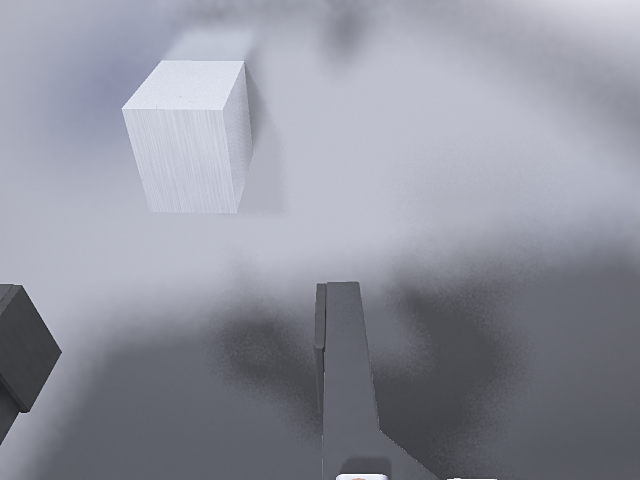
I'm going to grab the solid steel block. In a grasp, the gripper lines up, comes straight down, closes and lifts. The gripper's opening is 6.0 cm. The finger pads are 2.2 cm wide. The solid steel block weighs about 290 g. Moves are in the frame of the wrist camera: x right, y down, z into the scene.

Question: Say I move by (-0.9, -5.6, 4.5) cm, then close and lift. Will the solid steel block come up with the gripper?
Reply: Yes.

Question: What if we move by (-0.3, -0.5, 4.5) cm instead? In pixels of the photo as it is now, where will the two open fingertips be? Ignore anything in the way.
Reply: (116, 279) and (308, 278)

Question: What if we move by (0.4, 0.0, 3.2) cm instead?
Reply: (123, 300) and (332, 299)

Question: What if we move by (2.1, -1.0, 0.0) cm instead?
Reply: (140, 275) and (416, 273)
